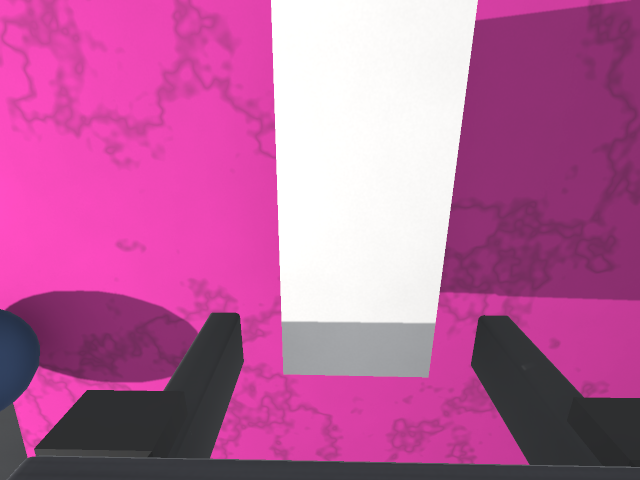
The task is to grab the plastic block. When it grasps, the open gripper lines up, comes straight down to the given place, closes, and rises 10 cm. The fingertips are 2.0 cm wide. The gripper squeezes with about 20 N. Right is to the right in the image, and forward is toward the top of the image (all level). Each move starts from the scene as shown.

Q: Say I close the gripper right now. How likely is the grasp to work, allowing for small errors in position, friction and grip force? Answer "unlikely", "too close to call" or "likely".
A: likely

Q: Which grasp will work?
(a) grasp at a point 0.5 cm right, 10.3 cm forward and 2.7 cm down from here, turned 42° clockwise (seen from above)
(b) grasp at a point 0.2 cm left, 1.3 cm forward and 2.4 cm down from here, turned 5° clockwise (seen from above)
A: (b)

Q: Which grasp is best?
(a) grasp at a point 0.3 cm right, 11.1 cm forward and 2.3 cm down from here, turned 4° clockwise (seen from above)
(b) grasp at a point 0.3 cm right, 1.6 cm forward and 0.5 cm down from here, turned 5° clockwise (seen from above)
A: (b)
